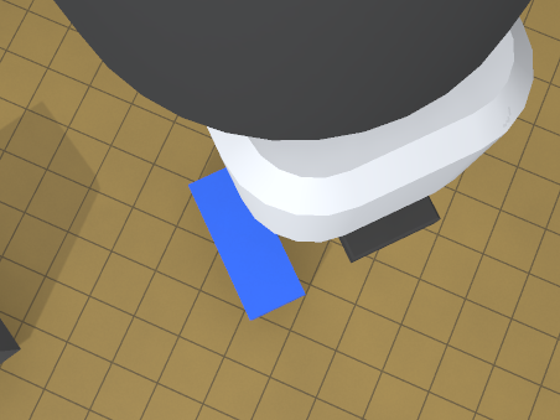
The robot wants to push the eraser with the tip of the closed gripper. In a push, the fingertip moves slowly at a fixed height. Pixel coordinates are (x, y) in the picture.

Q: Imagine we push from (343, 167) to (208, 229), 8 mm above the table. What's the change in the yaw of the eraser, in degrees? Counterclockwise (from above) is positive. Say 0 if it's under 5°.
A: 40

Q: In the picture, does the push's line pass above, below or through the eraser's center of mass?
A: Above it

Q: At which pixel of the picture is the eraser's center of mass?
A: (247, 240)

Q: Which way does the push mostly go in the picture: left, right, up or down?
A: left
